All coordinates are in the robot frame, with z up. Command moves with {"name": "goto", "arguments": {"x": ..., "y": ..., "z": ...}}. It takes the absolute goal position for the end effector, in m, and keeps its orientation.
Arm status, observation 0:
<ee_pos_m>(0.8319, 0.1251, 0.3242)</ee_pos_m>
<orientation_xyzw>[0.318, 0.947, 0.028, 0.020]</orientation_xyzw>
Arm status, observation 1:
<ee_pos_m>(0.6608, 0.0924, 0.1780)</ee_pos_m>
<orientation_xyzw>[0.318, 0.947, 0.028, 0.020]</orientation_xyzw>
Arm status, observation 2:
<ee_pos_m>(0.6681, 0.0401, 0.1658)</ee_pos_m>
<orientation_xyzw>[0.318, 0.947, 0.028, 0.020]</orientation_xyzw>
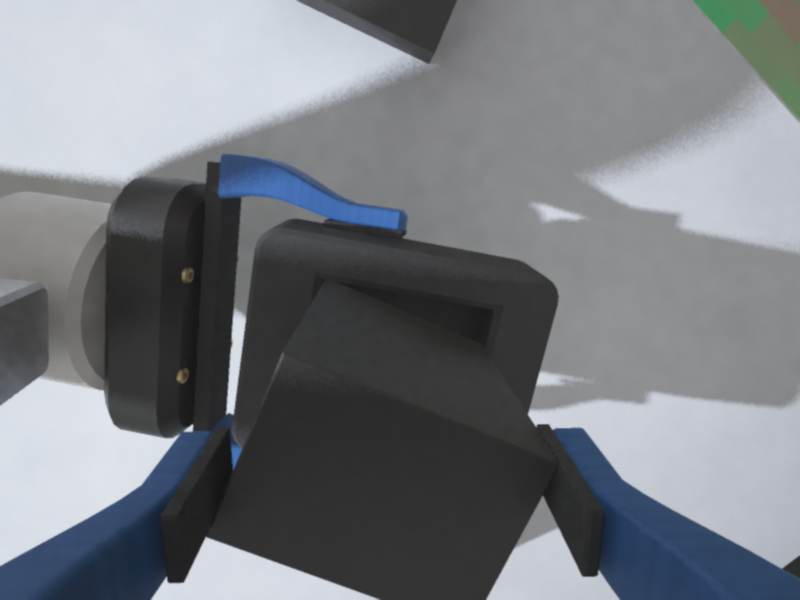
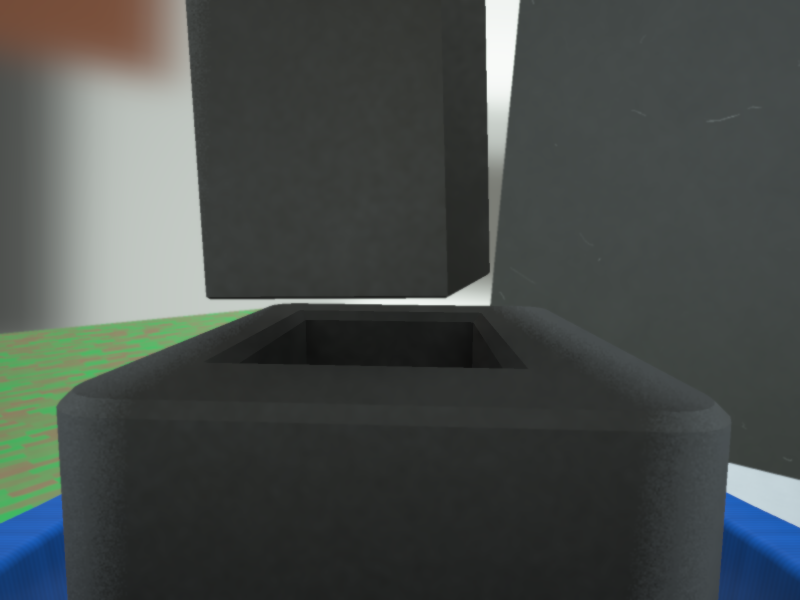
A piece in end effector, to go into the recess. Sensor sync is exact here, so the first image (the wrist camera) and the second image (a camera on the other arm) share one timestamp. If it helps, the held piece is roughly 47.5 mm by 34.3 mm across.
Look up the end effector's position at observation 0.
(0.8319, 0.1251, 0.3242)

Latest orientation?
[0.318, 0.947, 0.028, 0.020]

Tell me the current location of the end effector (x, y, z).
(0.6681, 0.0401, 0.1658)

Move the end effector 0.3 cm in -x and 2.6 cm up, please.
{"name": "goto", "arguments": {"x": 0.6651, "y": 0.0401, "z": 0.1918}}
